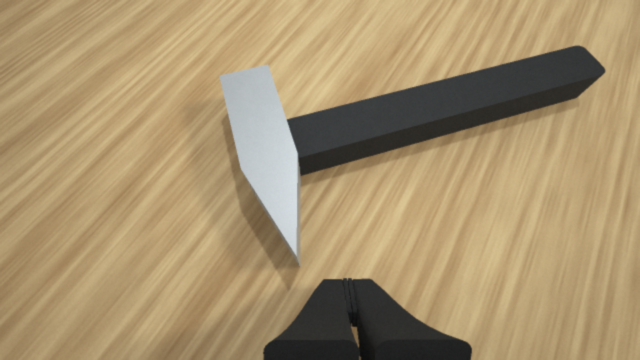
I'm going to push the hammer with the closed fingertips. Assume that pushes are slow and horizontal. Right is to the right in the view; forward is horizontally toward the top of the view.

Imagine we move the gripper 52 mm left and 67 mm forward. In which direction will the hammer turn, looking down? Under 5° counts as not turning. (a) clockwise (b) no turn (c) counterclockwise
a

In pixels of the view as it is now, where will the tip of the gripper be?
[228, 130]

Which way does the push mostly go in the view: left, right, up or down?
up
